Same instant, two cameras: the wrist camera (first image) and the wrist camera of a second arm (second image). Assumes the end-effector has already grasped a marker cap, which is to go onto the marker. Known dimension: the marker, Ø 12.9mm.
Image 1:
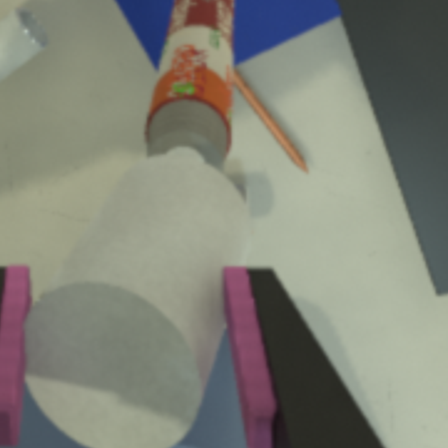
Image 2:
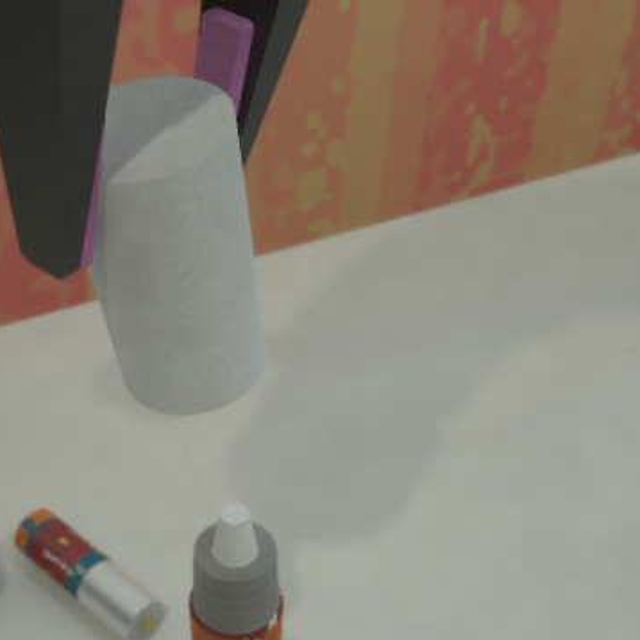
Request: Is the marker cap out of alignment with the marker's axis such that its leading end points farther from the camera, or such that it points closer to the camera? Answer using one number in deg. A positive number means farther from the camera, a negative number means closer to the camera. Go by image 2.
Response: 7
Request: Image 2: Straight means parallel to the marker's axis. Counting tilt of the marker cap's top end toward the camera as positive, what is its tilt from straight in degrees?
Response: 7°
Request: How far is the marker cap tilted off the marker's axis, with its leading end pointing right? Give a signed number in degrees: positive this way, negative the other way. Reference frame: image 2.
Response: 7
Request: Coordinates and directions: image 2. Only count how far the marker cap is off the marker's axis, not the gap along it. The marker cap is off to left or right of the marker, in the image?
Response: Left
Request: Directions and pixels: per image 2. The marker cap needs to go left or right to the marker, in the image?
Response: Right
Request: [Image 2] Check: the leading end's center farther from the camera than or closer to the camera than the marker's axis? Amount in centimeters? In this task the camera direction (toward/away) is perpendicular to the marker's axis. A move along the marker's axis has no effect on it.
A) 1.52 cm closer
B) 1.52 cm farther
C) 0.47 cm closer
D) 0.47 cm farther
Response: D
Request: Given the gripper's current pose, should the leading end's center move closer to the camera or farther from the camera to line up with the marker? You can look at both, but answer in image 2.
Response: closer
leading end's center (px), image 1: x=179, y=221
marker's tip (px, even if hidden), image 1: x=181, y=188
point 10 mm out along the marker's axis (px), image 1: x=177, y=221
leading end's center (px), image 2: x=194, y=363
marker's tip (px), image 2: x=234, y=513
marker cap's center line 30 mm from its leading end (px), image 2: x=144, y=136
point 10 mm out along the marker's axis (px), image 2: x=233, y=459
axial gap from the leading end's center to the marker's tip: 2.18 cm
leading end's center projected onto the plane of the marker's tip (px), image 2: x=200, y=490
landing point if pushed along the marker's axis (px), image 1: x=188, y=147
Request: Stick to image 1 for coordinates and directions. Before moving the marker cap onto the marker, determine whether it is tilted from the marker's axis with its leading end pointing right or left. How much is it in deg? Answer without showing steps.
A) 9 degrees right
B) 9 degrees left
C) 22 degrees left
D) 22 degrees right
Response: A
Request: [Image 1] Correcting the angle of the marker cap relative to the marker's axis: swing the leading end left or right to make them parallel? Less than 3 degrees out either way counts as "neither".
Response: left
